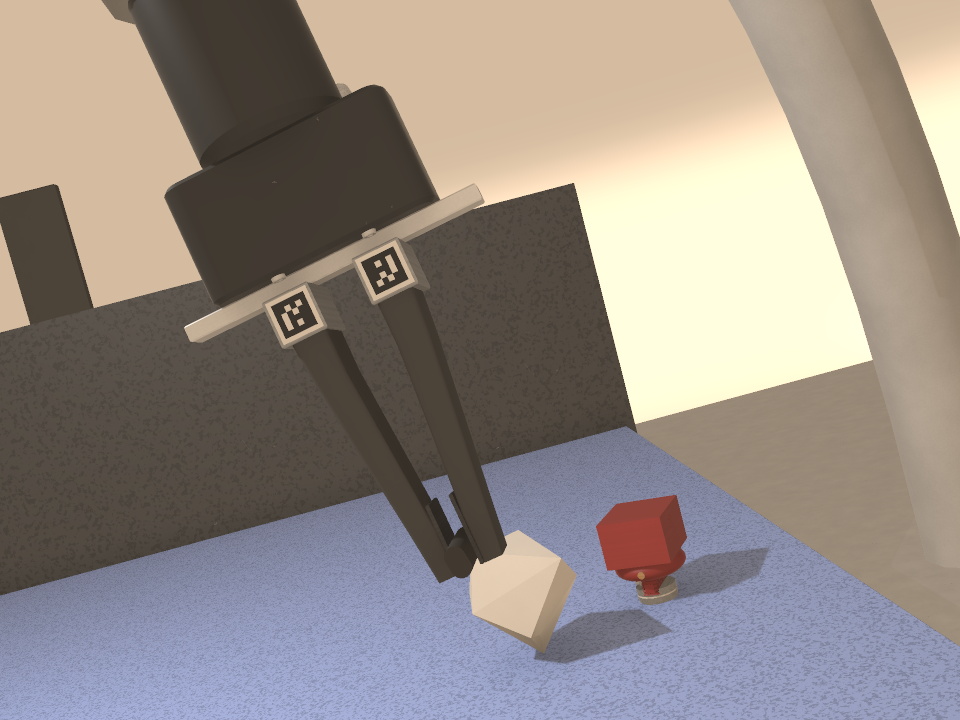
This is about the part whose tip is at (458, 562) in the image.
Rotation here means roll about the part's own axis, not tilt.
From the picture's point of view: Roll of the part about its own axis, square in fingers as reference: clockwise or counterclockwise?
Counterclockwise
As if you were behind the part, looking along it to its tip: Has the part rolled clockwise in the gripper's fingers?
Yes
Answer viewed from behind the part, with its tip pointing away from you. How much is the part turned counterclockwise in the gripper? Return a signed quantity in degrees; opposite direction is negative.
-7.5
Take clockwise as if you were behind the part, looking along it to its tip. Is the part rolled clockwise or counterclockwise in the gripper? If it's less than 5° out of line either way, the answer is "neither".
Clockwise
